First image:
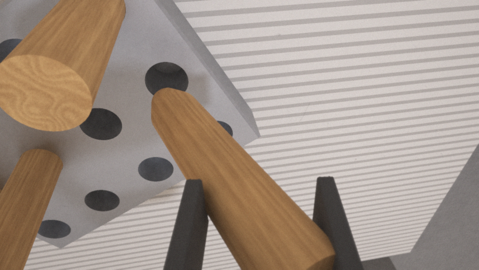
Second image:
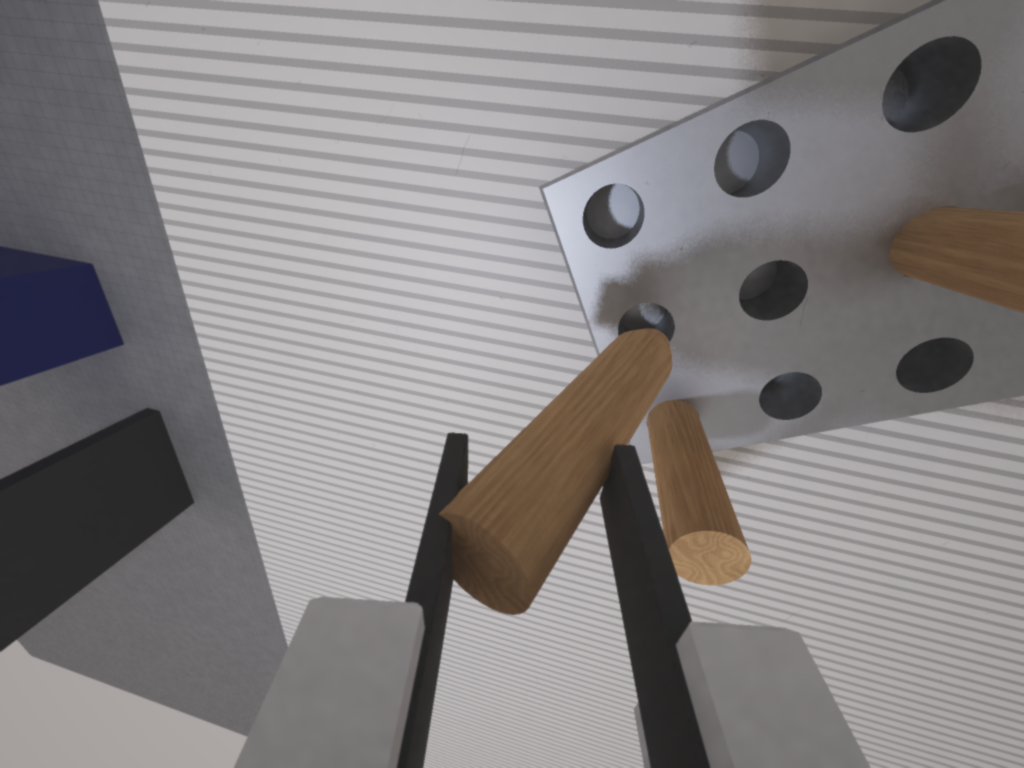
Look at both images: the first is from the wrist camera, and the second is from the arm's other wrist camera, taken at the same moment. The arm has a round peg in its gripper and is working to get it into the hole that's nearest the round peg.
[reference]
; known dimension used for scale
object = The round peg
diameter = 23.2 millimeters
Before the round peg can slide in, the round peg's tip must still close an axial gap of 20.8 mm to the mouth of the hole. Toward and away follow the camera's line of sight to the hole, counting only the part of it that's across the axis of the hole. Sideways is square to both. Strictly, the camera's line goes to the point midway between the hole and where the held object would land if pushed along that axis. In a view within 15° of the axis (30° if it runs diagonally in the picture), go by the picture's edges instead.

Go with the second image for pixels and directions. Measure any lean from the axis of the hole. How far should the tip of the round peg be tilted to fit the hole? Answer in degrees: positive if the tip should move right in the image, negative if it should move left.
-19.7°

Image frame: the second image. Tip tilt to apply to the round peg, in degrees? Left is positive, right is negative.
+19.7°

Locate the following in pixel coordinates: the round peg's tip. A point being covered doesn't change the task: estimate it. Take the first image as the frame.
(166, 102)

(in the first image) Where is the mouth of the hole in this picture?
(166, 81)

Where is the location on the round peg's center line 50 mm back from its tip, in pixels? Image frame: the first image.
(207, 154)

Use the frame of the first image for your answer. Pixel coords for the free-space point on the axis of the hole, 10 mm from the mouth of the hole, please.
(166, 90)

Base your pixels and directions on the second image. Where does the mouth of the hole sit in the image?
(645, 329)

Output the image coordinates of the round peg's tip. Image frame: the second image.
(649, 347)

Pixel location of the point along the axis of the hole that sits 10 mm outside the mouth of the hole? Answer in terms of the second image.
(647, 337)

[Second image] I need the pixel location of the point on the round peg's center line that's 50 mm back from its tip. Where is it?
(601, 407)

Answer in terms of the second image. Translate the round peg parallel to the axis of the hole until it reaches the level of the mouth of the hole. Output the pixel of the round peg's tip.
(645, 329)

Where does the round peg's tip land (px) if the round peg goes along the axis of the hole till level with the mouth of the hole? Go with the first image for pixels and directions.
(167, 81)

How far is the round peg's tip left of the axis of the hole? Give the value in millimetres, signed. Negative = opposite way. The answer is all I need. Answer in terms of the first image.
0.0
